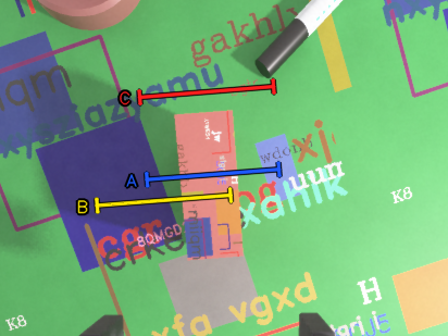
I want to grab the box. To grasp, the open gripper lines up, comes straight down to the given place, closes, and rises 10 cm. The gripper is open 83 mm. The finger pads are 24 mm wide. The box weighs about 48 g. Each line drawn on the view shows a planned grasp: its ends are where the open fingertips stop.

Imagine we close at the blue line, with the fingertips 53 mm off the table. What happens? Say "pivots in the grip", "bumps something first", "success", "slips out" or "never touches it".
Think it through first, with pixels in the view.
Open fingertips: [147, 179] and [279, 169]
Way in: clear.
The fingers overlap it by 17 mm from their tips.
Width at the pads: 32 mm
Once gripped, the pads press on it head-on.
Weight: about 48 g
Center of mass: [213, 191], 9 mm horizontally from the middle of where it's gripped
The pads can hold that.
Answer: success
